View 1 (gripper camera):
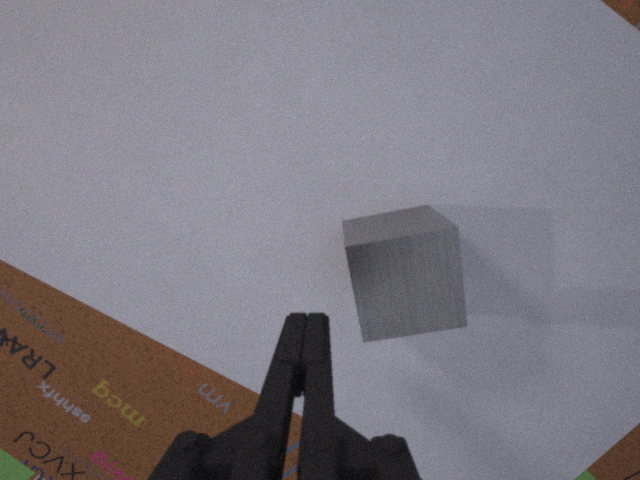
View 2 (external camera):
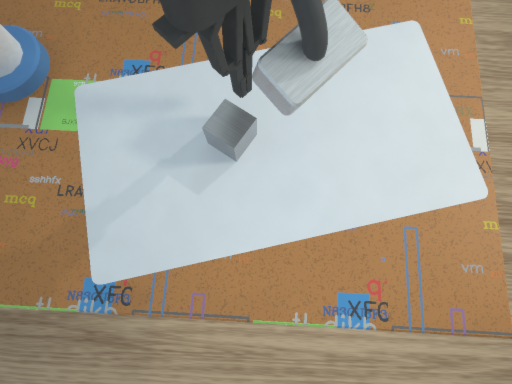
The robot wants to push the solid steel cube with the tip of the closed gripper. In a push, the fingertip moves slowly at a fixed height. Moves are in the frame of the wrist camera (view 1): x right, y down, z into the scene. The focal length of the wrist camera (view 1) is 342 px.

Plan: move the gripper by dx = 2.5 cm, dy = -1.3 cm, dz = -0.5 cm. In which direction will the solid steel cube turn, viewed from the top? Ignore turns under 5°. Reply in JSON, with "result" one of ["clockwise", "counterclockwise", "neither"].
{"result": "neither"}

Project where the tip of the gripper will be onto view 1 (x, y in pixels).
(373, 297)

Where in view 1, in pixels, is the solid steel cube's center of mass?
(397, 268)

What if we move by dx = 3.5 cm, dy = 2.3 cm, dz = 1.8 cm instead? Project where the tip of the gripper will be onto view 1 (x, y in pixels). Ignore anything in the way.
(388, 369)

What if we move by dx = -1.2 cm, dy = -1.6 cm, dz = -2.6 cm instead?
(267, 300)

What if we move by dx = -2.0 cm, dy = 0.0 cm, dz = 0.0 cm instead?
(256, 329)

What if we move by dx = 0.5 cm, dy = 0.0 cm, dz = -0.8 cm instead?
(321, 334)

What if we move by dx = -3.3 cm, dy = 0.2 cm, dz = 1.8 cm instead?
(235, 323)
